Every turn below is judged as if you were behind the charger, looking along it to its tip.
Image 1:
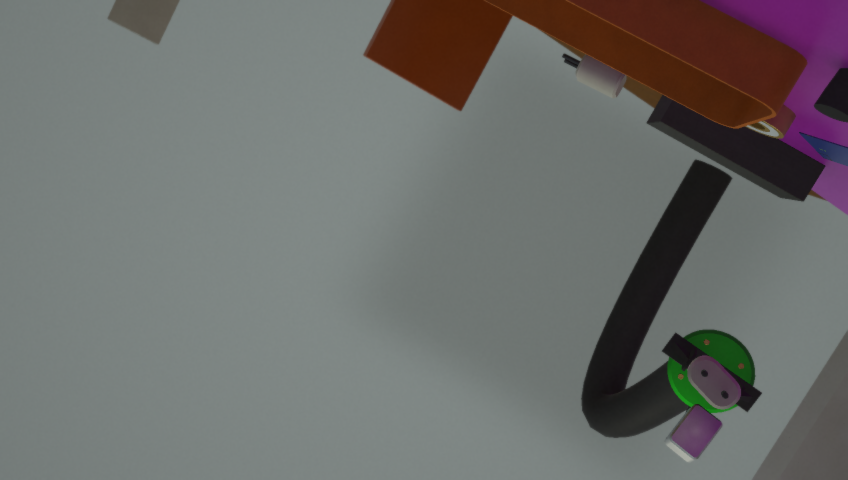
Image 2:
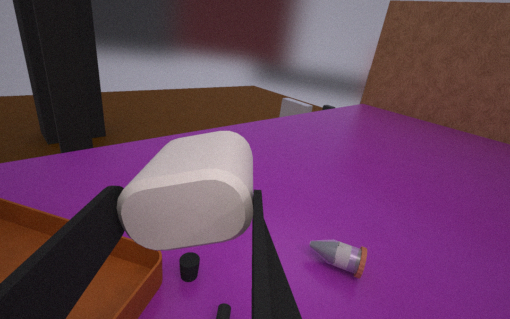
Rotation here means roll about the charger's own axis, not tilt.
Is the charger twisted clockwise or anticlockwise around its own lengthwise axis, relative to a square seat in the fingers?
anticlockwise
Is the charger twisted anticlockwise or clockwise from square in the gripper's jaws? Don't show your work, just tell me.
anticlockwise
